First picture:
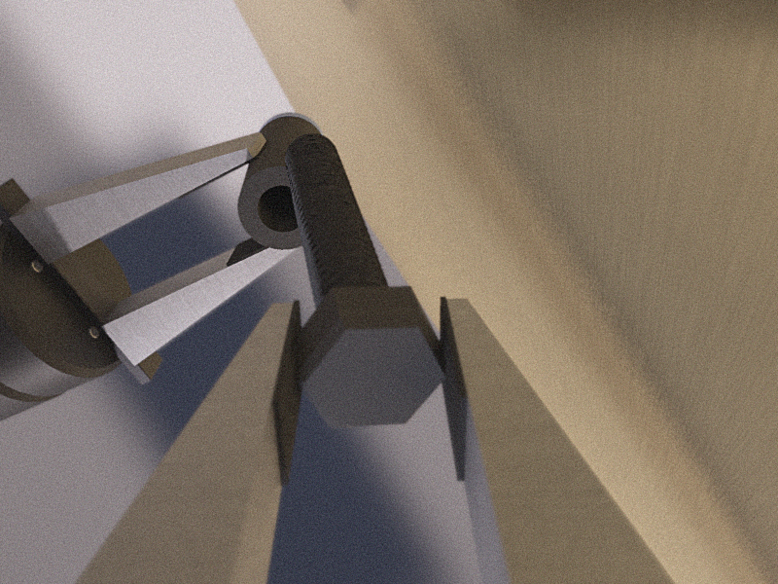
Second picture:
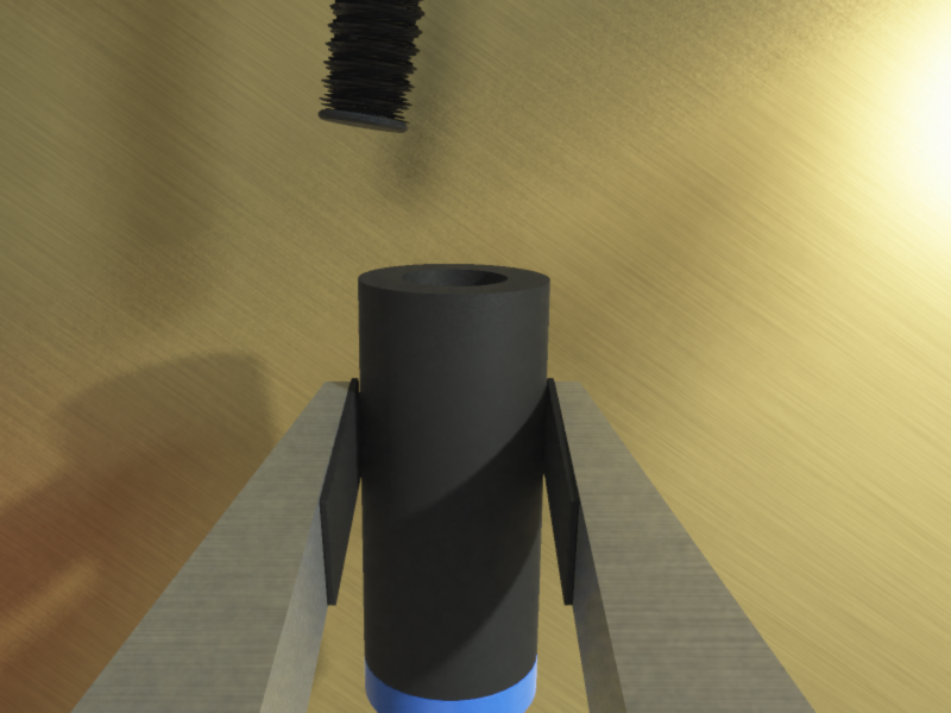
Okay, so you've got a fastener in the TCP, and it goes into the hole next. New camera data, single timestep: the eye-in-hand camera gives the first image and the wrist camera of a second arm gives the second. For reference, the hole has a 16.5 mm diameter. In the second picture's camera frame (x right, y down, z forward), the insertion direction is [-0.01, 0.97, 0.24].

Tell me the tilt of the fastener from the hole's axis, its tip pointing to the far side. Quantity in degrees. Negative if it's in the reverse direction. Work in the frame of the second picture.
-3
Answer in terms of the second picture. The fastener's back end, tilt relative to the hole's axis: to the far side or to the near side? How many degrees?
3 deg to the far side
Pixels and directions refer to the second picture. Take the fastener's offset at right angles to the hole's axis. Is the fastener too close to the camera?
No.
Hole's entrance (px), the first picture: (282, 209)
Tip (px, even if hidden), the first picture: (311, 157)
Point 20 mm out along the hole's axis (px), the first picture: (279, 233)
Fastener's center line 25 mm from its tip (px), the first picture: (322, 194)
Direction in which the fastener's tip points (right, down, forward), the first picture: [-0.19, -0.54, 0.82]
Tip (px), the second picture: (362, 125)
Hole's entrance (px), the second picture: (454, 277)
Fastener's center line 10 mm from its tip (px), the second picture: (370, 65)
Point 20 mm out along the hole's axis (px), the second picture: (455, 143)
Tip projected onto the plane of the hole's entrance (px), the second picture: (364, 257)
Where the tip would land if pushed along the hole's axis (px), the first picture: (312, 136)
